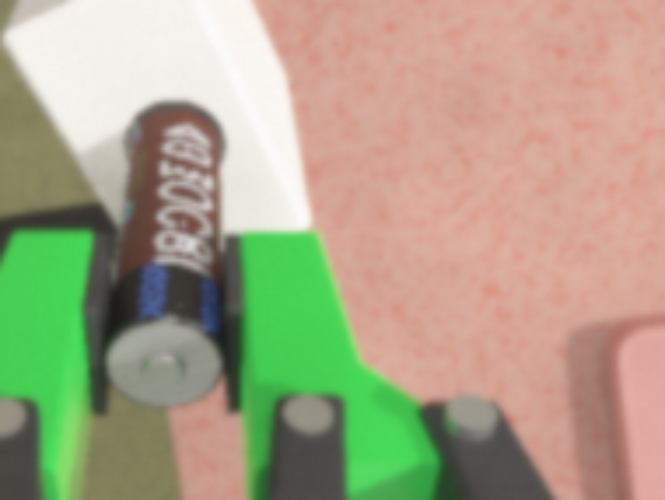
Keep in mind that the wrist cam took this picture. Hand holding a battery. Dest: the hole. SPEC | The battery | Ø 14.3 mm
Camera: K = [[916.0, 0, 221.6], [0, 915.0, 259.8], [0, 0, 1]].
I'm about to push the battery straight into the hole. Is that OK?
Yes. It's lined up and straight, so push it straight in.
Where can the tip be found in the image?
[175, 148]
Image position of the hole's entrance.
[175, 146]
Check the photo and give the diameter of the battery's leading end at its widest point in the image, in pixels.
90
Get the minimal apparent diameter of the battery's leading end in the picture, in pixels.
78
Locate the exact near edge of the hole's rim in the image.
[177, 99]
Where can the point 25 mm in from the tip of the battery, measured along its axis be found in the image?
[170, 240]
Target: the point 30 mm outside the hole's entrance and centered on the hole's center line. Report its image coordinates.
[170, 257]
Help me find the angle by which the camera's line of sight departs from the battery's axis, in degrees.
29.8
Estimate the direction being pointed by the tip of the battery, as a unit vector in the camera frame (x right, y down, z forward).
[-0.01, -0.60, 0.80]
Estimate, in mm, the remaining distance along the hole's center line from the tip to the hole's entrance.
0.2 mm
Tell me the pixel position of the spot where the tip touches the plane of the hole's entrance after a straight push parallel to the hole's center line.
[175, 148]
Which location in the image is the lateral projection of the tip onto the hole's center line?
[175, 146]
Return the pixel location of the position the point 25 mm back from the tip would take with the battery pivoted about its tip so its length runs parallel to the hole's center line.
[171, 239]
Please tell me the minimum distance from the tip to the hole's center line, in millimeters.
0.4
